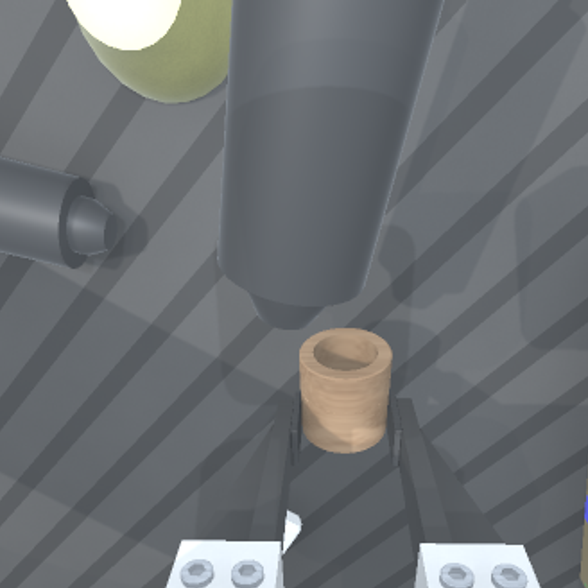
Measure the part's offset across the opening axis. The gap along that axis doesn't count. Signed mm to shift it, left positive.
-12.6 mm
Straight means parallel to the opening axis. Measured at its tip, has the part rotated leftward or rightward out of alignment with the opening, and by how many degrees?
Leftward, 11.7°
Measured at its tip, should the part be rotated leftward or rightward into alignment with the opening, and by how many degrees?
Rightward, 11.7°
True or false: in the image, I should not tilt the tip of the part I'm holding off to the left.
True
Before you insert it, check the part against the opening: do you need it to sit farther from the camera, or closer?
Farther
